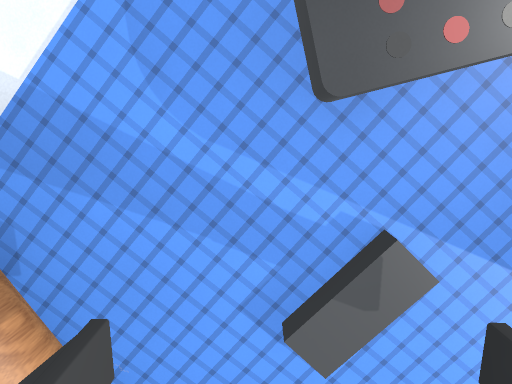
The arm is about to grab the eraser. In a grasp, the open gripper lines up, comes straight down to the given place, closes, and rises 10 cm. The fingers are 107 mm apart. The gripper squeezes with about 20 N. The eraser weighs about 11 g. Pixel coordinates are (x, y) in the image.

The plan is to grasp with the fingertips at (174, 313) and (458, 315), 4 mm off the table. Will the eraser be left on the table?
No
